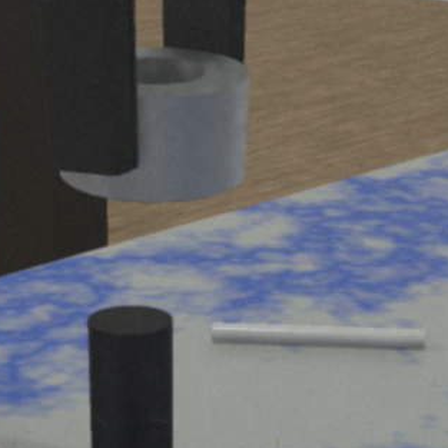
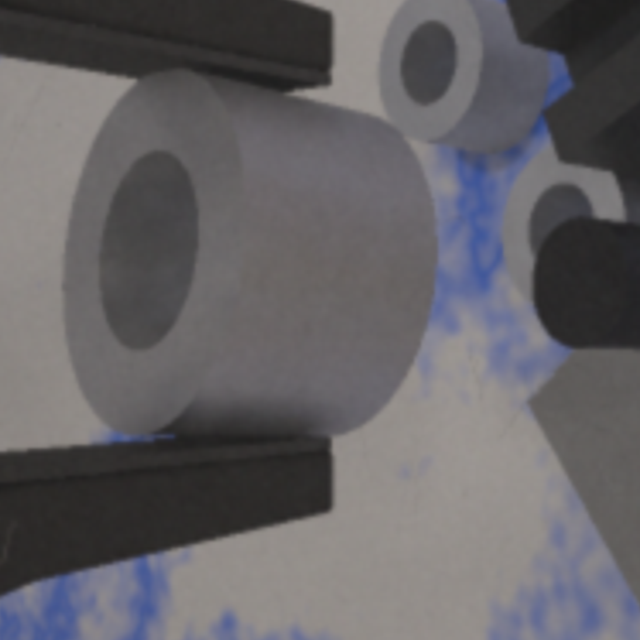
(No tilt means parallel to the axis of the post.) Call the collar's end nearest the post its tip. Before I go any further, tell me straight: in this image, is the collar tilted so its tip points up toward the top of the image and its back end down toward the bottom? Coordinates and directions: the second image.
No

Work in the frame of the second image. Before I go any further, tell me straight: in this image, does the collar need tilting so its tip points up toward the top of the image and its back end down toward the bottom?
Yes

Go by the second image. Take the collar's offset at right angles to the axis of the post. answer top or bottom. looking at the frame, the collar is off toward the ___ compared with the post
bottom

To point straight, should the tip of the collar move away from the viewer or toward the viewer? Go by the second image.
away

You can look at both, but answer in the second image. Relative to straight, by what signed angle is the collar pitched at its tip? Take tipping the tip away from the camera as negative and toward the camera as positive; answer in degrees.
+3°

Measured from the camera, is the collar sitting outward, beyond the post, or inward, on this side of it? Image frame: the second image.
Outward
